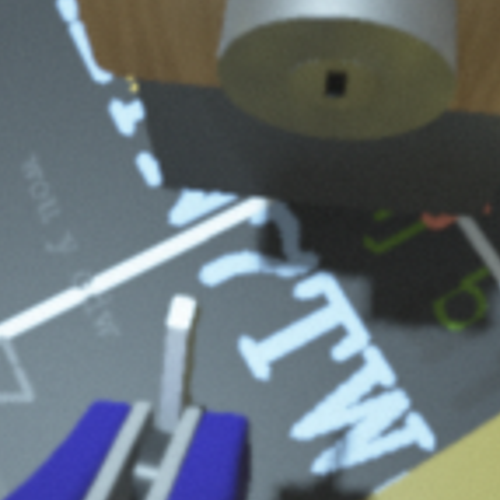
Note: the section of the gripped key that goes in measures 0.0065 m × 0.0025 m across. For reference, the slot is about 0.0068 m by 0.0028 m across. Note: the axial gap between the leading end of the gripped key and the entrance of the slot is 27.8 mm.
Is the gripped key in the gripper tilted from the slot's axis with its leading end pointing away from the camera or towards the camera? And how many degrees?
Towards, 33°

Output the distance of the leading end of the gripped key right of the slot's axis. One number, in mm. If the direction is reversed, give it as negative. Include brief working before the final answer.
Leading end at (187, 297), slot at (335, 84)
Gap along the axis ≈ 27.8 mm
Pushed straight in, it lands at (214, 108)
Its miss has a component of 117.3 px left
Scale that way ≈ 7.33 px/mm
Offset = 117.3 / 7.33 = 16.0 mm
=> -16.0

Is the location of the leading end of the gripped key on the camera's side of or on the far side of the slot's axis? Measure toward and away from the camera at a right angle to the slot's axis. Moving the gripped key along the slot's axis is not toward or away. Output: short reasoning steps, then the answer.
Leading end at (187, 297), slot at (335, 84)
Gap along the axis ≈ 27.8 mm
Pushed straight in, it lands at (214, 108)
Its miss has a component of 38.8 px away from the camera
Scale that way ≈ 3.58 px/mm
Offset = 38.8 / 3.58 = 10.8 mm
=> Far side

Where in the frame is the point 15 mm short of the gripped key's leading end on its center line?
(177, 402)

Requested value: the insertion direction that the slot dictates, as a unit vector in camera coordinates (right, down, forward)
[0.06, -0.88, 0.48]

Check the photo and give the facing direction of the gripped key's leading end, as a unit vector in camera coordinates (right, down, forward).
[0.14, -0.99, -0.08]

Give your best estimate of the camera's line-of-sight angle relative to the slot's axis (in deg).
60°

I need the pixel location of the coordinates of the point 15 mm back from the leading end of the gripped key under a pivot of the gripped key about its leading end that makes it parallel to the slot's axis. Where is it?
(172, 410)
